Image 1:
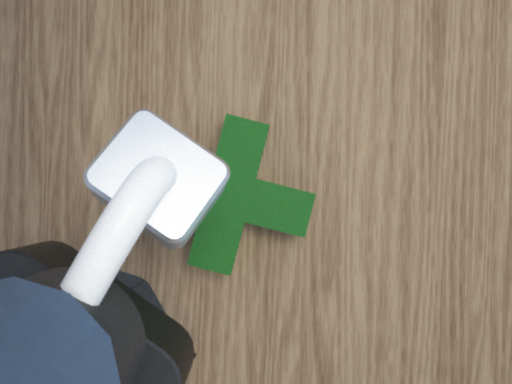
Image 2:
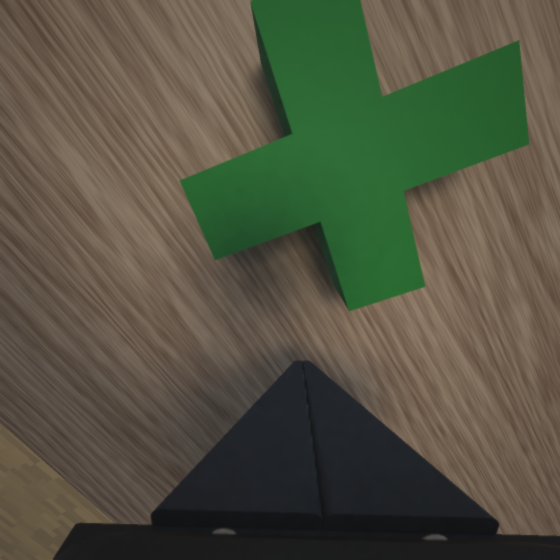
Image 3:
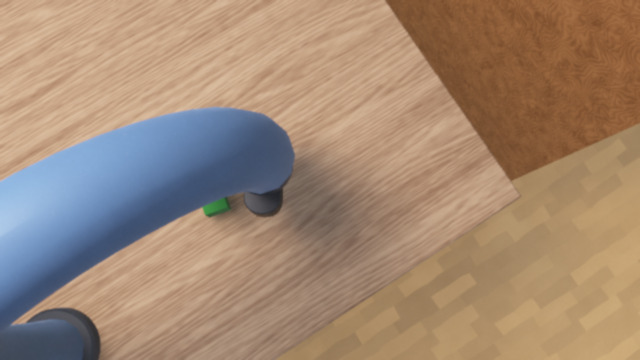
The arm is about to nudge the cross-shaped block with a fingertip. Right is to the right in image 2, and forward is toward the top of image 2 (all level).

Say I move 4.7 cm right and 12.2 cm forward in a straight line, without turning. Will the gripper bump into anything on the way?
Yes.
